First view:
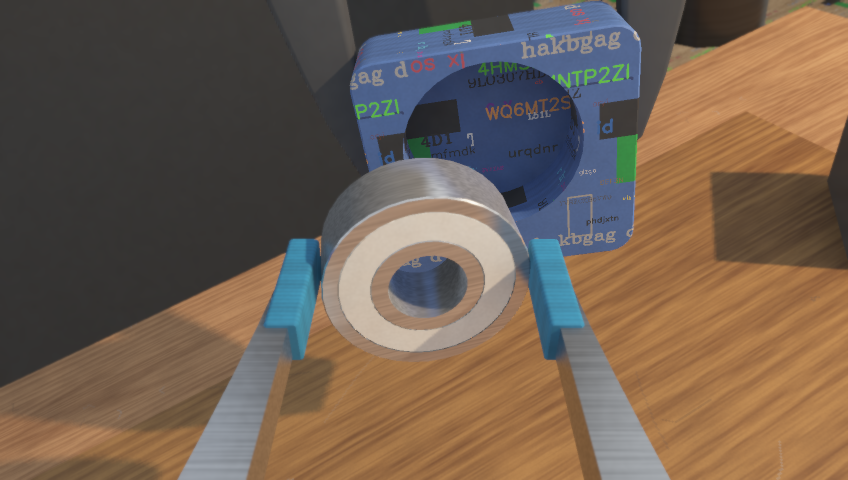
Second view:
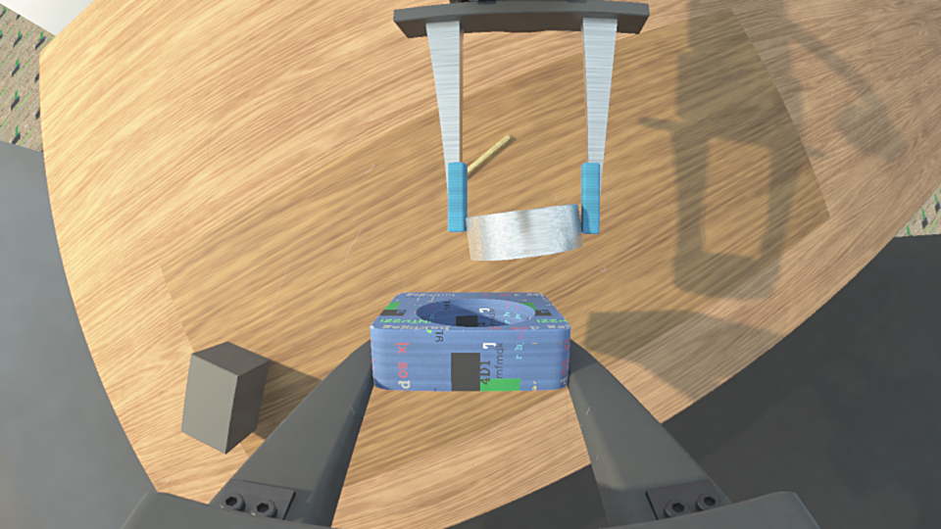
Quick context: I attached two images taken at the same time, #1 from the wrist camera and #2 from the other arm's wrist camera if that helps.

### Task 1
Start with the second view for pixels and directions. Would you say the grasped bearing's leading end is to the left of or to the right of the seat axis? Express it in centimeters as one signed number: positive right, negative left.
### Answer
1.92

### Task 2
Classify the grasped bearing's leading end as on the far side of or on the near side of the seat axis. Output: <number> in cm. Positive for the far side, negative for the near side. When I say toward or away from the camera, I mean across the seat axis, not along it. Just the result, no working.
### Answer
1.15

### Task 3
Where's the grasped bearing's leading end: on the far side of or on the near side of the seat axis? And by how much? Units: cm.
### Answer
1.15 cm to the far side

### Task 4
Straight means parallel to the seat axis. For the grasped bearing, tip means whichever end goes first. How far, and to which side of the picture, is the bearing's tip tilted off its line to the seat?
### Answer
8° to the right

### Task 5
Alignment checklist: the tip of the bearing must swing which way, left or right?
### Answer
left

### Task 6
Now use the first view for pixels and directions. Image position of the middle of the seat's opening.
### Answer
(492, 150)

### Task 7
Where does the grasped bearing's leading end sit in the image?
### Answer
(418, 243)

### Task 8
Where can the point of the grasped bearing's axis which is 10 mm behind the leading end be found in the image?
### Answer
(424, 270)

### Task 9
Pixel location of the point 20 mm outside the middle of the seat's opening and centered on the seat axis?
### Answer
(501, 192)

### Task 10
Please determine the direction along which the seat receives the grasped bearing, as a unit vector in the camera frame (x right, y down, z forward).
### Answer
[0.00, -0.57, 0.82]

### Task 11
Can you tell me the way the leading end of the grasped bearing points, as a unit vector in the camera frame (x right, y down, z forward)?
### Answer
[-0.14, -0.57, 0.81]

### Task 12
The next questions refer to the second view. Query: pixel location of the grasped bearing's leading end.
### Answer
(526, 251)

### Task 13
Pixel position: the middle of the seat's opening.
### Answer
(475, 311)

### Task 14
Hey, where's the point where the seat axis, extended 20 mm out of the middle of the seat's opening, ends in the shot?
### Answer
(475, 257)

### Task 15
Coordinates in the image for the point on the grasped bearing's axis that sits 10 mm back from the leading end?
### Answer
(523, 225)

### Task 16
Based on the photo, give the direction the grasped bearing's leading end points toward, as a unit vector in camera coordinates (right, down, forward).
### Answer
[0.14, 0.99, 0.10]

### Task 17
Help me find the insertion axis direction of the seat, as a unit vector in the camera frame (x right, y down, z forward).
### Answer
[0.00, 0.99, 0.13]

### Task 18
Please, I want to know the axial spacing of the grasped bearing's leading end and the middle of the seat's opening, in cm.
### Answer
2.11

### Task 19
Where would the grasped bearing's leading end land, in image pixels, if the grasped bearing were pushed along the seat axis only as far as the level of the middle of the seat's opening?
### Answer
(525, 304)

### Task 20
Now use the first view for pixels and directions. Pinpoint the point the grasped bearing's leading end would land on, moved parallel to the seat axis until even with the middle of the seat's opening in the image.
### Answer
(418, 196)
